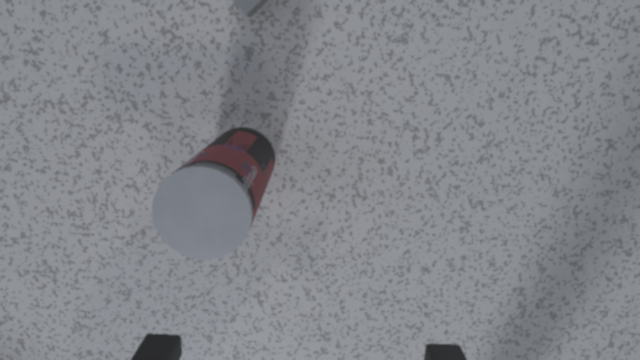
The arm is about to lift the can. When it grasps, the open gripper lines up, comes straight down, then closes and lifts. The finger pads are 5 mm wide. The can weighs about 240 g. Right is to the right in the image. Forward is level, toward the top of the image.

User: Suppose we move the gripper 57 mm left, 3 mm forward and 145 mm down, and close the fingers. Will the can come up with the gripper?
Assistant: Yes.
